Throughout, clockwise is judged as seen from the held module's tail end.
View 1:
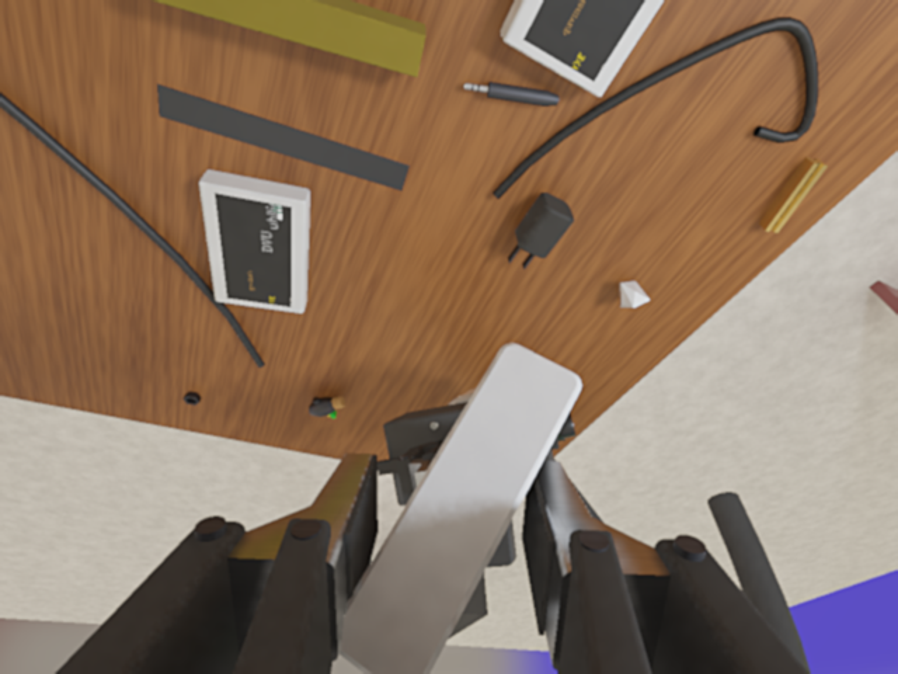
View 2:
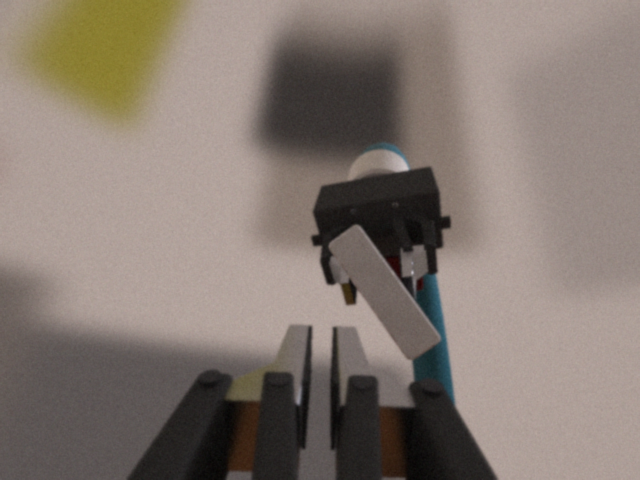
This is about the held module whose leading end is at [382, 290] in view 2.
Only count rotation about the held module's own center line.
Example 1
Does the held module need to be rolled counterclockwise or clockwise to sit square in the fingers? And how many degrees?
29° counterclockwise
